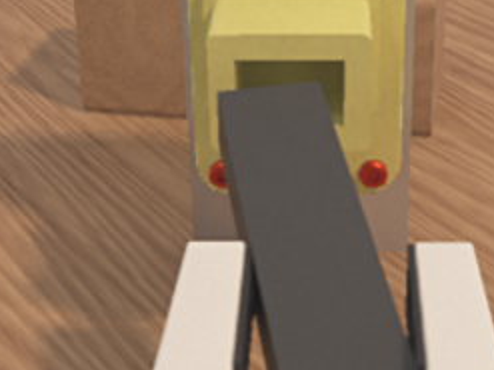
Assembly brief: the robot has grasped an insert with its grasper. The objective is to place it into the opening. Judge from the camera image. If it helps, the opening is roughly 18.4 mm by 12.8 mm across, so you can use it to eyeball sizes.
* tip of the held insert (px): (268, 114)
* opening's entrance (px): (290, 94)
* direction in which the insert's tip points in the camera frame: [-0.20, -0.57, 0.80]
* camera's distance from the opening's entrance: 21.9 cm
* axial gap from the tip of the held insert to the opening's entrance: 0.70 cm
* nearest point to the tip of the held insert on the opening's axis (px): (288, 112)
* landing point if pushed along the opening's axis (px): (270, 96)
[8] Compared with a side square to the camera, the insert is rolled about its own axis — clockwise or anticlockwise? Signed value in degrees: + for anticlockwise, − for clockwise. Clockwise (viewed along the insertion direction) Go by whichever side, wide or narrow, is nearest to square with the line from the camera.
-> -12
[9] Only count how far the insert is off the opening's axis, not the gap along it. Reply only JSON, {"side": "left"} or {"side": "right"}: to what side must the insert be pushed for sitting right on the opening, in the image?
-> {"side": "right"}
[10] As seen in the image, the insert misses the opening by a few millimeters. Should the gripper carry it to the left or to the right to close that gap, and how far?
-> To the right, 3.3 mm
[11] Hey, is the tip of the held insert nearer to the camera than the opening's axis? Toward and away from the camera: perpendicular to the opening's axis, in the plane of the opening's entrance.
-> no
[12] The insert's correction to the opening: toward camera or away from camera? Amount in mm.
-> Toward camera, 0.7 mm.
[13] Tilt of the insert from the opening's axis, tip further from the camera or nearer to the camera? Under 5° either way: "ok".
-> nearer
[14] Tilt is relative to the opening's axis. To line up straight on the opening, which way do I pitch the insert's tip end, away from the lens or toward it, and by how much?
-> Away from the lens, 8°
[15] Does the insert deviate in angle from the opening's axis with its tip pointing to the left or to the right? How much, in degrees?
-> left, 12°
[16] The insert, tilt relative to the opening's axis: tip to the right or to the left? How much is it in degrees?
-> left, 12°
